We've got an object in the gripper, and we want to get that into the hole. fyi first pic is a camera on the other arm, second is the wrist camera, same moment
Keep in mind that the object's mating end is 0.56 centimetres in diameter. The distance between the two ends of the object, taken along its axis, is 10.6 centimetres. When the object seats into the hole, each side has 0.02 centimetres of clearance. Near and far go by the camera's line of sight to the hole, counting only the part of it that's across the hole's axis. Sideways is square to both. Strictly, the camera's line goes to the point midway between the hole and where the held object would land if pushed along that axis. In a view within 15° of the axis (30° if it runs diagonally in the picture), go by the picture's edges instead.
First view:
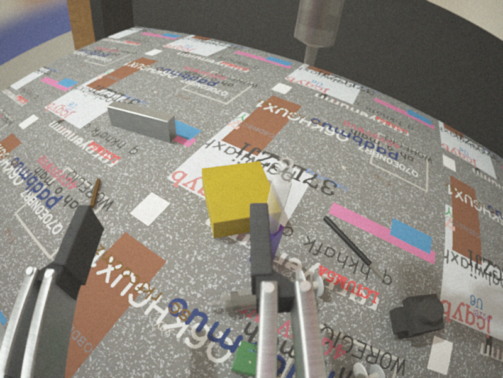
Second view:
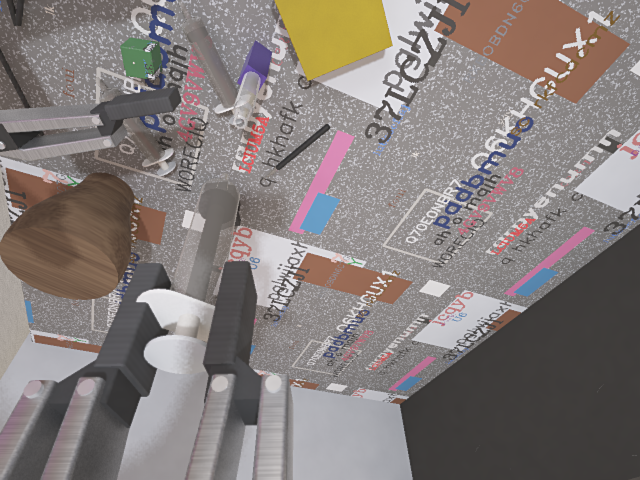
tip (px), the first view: x=307, y=68
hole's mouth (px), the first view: x=287, y=162
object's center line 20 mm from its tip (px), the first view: x=315, y=30
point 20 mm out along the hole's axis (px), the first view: x=293, y=137
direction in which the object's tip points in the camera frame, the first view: [-0.10, 0.68, 0.73]
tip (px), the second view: x=225, y=176
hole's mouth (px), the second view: x=240, y=122
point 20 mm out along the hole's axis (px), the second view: x=235, y=137
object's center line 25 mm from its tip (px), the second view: x=217, y=205
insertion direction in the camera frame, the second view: [-0.02, -0.69, 0.72]
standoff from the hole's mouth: 6.34 cm
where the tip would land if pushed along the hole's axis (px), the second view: x=240, y=121
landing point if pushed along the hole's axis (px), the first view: x=286, y=161
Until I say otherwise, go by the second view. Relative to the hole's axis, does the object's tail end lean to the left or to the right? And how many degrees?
right, 1 degree
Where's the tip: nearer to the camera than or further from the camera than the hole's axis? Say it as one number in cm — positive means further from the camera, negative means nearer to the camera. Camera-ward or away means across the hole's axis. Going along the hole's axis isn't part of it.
-0.07
